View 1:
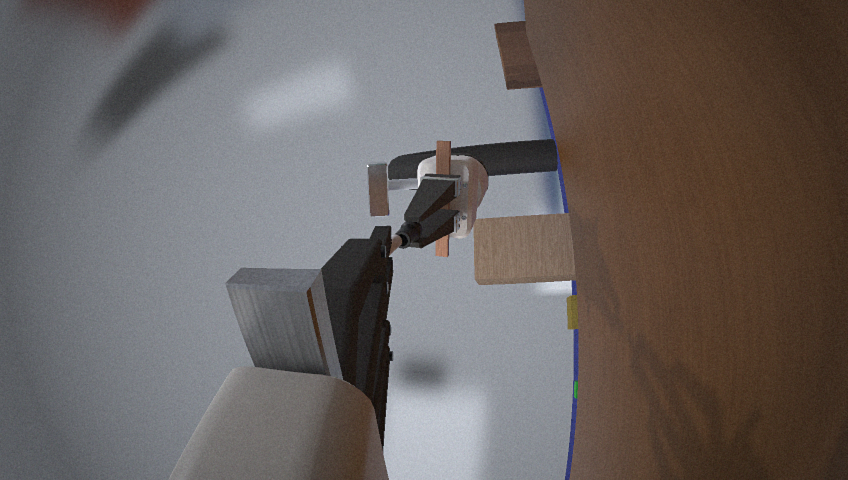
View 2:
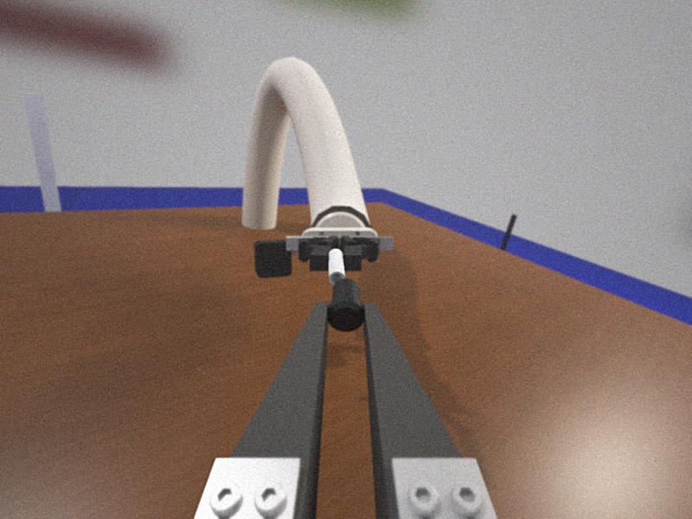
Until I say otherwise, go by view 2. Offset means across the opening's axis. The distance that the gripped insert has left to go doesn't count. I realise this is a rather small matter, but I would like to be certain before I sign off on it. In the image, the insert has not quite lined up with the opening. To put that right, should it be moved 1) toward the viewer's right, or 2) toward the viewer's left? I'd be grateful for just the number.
1
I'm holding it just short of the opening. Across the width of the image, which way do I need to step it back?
To the right.
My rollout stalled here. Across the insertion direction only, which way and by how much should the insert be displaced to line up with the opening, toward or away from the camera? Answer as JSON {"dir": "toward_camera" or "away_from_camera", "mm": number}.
{"dir": "toward_camera", "mm": 1}
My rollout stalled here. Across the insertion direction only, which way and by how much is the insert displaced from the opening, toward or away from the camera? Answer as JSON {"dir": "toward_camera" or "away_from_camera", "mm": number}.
{"dir": "away_from_camera", "mm": 1}
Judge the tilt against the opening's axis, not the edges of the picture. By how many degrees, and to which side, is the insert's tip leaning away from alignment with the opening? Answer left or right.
3 degrees, right
